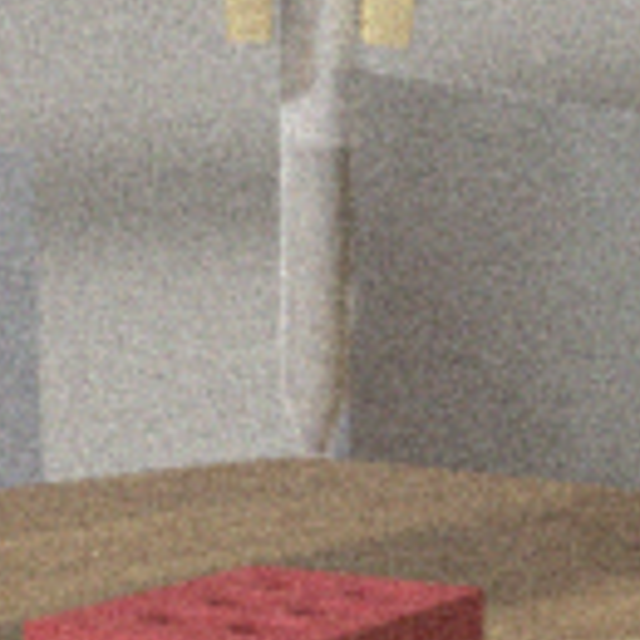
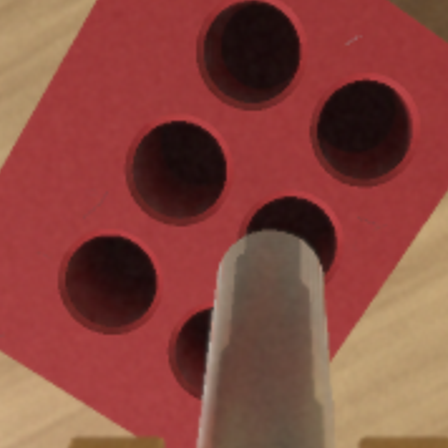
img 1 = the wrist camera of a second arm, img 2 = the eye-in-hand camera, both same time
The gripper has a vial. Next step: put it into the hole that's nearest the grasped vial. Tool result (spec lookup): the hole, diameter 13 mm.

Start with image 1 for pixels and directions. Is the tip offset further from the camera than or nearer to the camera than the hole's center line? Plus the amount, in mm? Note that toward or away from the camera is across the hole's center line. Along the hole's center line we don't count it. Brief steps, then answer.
Tip at (315, 456), hole at (328, 609)
Gap along the axis ≈ 26.2 mm
Pushed straight in, it lands at (316, 605)
Its miss has a component of 3.1 px further from the camera
Scale that way ≈ 1.05 px/mm
Offset = 3.1 / 1.05 = 3.0 mm
So: Further, 3.0 mm

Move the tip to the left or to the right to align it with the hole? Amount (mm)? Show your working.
Tip at (315, 456), hole at (328, 609)
Gap along the axis ≈ 26.2 mm
Pushed straight in, it lands at (316, 605)
Its miss has a component of 12.4 px to the left
Scale that way ≈ 5.77 px/mm
Offset = 12.4 / 5.77 = 2.1 mm
So: Right, 2.1 mm

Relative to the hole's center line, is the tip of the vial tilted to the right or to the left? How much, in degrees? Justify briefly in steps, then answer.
Tip at (315, 456)
50 mm back along its center line: (318, 166)
If it were straight, that would be at (312, 166)
The difference has a component of 6.0 px to the right
At about 6.04 px/mm, that's 6.0 / 6.04 = 1.0 mm
Its rear end leans asin(1.0 / 50) = 1° that way, so its tip points to the left
So: Left, 1 degree

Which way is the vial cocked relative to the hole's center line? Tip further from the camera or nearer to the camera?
Further
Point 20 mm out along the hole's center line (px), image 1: (328, 494)
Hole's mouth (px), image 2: (290, 245)
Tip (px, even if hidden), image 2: (271, 252)
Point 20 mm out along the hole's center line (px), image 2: (288, 268)
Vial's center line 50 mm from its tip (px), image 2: (267, 427)
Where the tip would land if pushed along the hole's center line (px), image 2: (275, 223)
